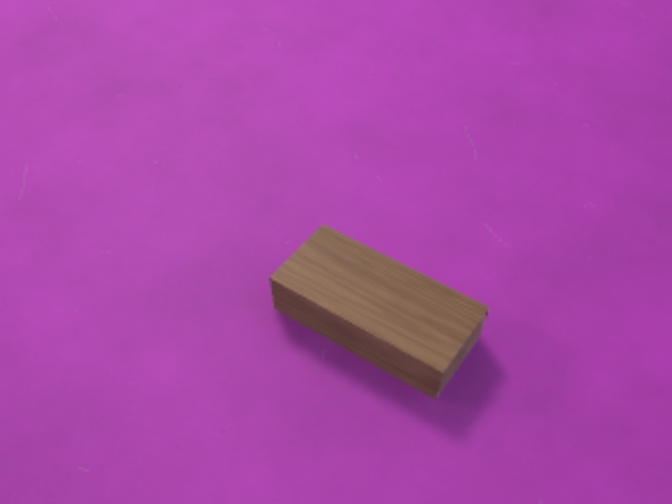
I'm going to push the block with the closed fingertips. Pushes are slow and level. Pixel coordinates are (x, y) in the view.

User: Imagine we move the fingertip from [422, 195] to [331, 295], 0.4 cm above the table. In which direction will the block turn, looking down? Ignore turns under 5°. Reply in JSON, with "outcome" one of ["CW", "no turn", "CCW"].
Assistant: {"outcome": "CCW"}
